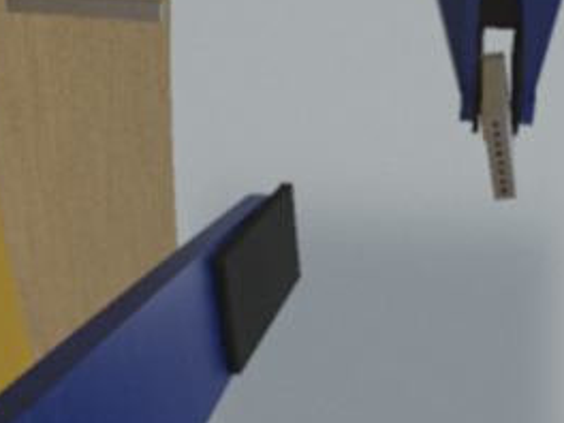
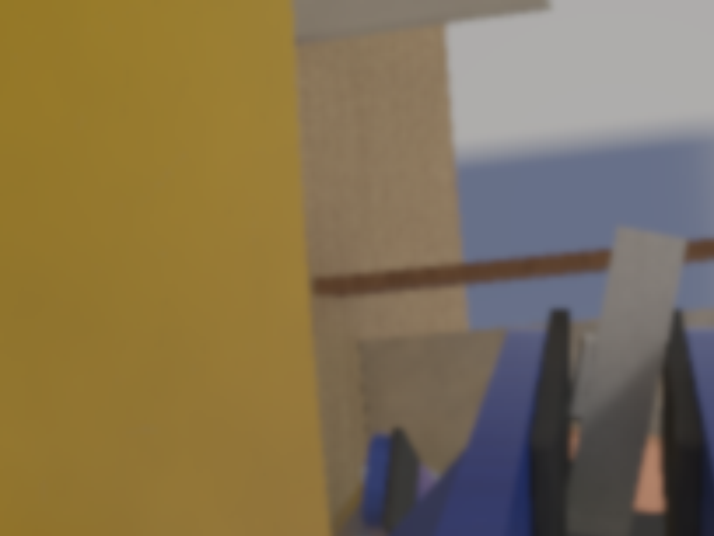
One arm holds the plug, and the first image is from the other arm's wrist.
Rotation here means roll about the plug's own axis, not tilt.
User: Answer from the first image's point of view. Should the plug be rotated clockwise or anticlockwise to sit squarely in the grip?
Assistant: clockwise
